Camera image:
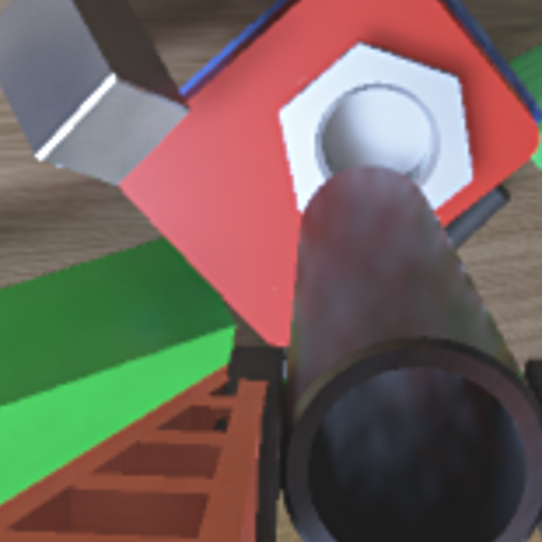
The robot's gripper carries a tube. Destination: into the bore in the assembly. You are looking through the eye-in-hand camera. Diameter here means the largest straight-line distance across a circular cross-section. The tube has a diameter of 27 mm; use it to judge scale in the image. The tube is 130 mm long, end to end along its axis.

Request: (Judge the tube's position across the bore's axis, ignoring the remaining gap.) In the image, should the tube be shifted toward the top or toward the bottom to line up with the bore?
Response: Toward the bottom

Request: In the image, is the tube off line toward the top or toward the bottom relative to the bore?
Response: Toward the top

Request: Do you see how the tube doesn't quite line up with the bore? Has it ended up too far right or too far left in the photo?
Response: It's ended up too far left.

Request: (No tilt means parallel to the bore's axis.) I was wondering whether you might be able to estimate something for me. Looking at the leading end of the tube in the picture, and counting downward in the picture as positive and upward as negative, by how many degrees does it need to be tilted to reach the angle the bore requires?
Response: -9°
